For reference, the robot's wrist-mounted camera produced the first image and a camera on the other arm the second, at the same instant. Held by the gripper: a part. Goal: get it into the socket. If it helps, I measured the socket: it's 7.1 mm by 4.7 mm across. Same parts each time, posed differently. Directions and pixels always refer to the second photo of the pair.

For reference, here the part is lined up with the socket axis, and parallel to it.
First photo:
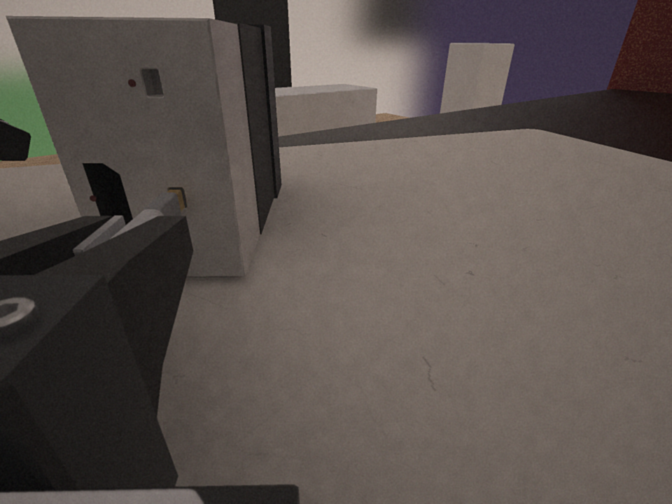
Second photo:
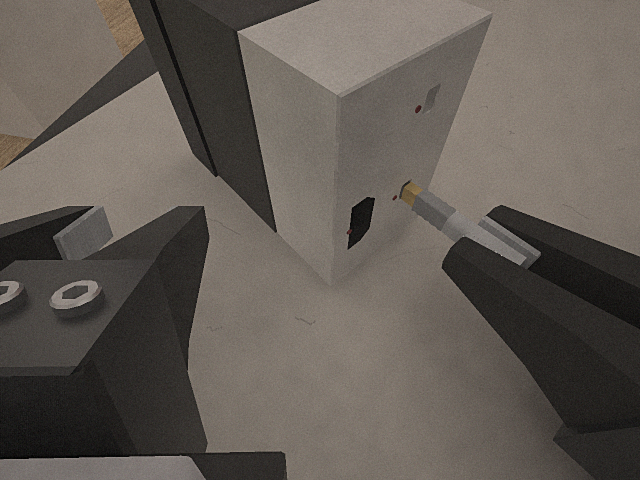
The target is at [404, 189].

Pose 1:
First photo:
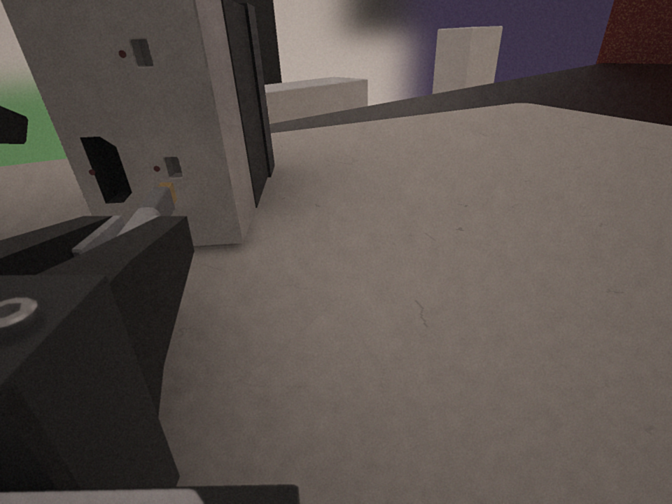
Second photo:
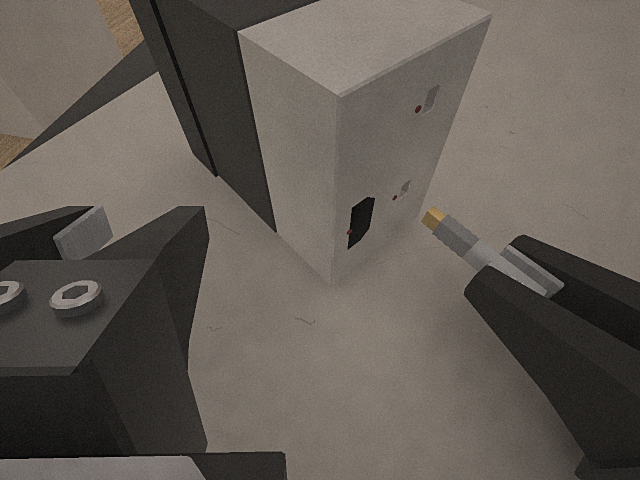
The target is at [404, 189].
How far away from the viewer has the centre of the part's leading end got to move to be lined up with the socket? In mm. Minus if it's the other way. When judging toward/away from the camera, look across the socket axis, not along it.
-4
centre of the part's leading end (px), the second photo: [427, 213]
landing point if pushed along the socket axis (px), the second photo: [404, 196]
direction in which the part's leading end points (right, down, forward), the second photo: [-0.67, -0.66, 0.34]

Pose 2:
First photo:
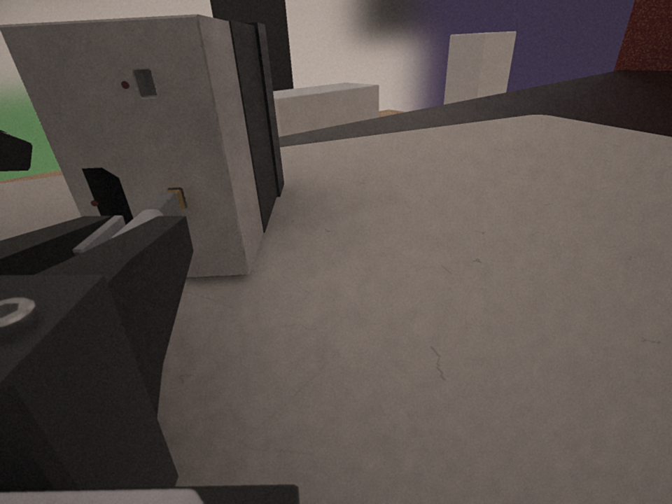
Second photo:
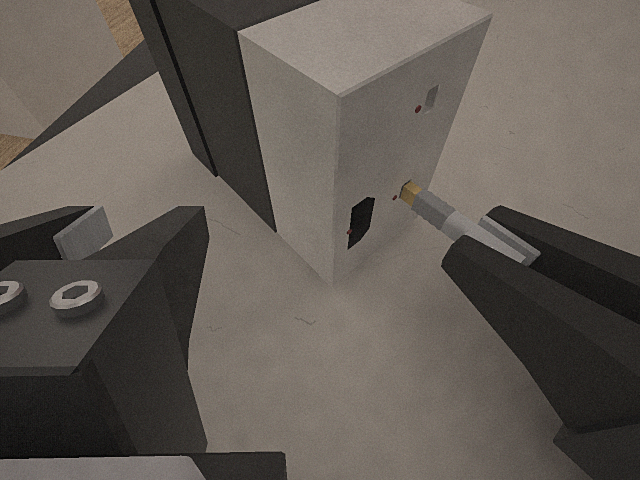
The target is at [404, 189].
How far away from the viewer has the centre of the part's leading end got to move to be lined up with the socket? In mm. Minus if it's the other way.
0
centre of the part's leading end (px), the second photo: [405, 189]
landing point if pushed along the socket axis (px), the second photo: [405, 189]
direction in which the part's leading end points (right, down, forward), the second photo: [-0.66, -0.62, 0.43]

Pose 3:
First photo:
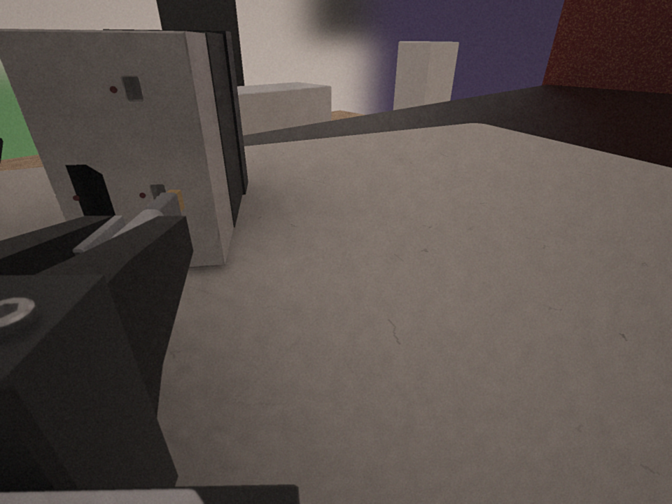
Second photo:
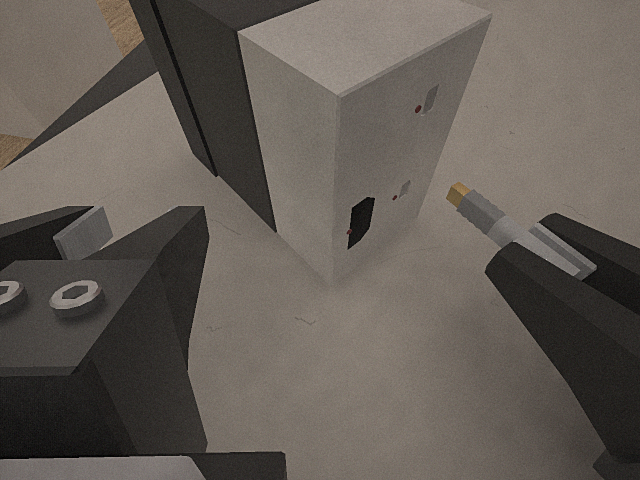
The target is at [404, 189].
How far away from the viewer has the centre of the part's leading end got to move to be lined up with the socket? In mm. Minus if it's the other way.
-4
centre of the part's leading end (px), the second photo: [452, 189]
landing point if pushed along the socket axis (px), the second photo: [424, 171]
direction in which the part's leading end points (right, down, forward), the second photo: [-0.56, -0.68, 0.47]

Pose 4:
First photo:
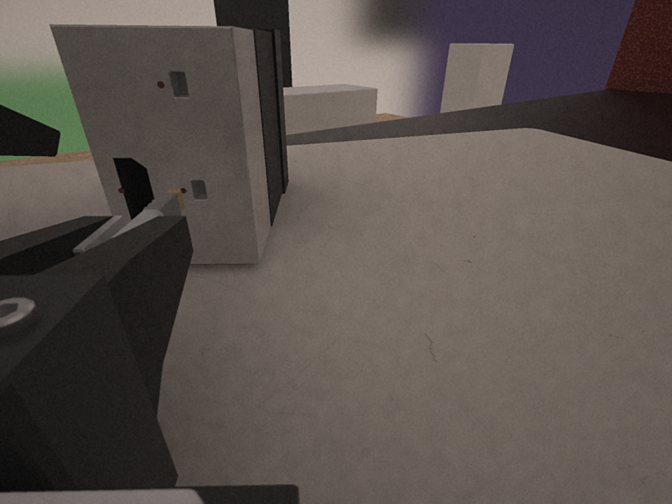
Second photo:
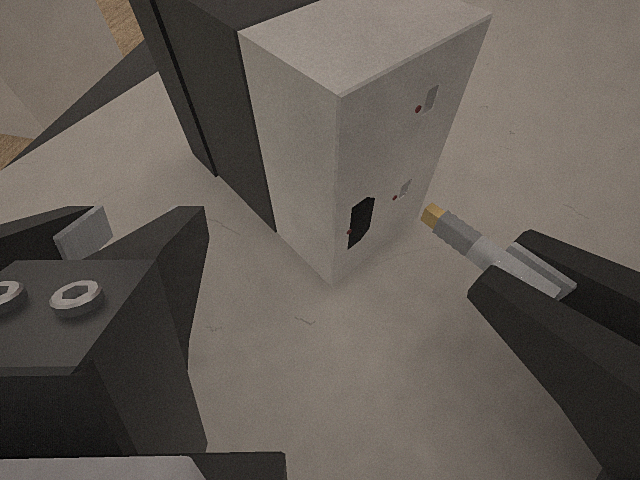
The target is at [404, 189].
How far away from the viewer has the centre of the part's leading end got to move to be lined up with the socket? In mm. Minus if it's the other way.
3
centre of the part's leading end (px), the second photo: [425, 211]
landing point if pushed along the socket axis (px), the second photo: [399, 191]
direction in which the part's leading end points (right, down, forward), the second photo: [-0.66, -0.62, 0.43]
